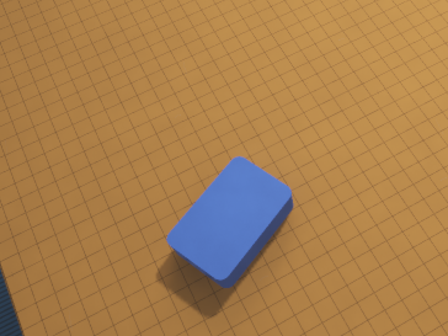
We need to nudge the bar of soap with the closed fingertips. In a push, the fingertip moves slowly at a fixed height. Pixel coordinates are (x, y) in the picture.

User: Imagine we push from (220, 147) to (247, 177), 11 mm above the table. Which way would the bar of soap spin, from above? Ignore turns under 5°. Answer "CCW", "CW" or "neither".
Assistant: CW
